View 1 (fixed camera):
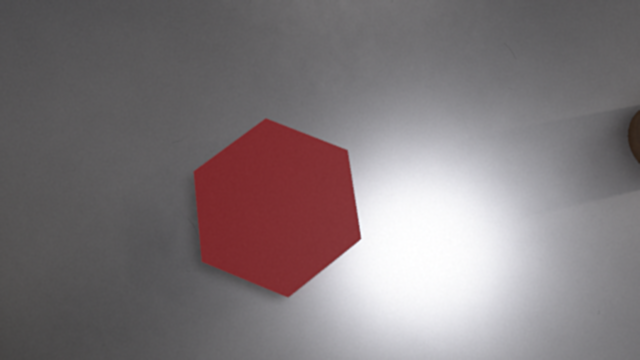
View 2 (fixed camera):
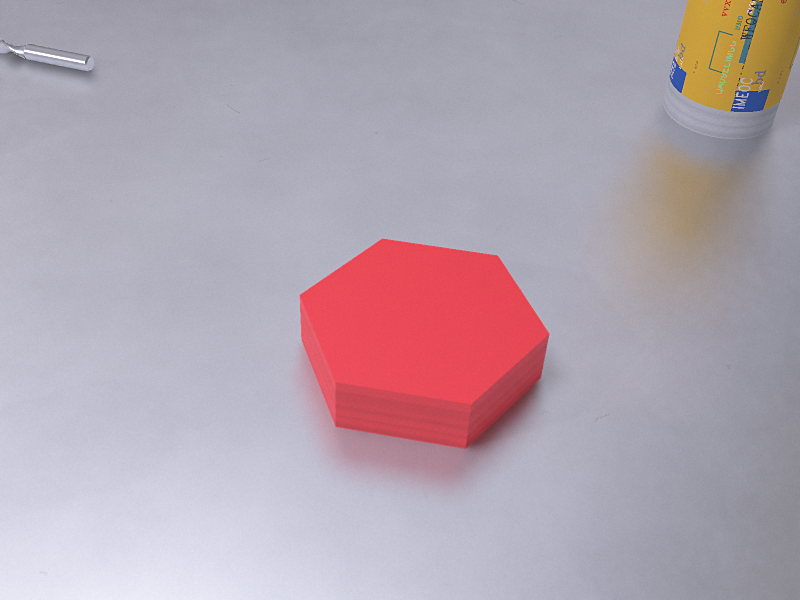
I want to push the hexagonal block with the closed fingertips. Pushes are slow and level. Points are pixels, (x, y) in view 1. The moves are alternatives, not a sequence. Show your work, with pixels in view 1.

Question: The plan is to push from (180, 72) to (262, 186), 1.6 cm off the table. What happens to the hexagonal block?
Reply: Center of mass: (278, 207)
The line of the push goes through the center of mass.
That leaves almost no lever to turn it.
Answer: It slides along with almost no turn.

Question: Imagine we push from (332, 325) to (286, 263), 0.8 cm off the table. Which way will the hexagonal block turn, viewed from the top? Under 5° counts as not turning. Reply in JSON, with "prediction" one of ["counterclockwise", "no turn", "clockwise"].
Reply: Center of mass: (278, 207)
Looking along the push, its line passes 1.4 cm left of the center of mass.
Pushing on the left turns it clockwise.
Answer: {"prediction": "clockwise"}
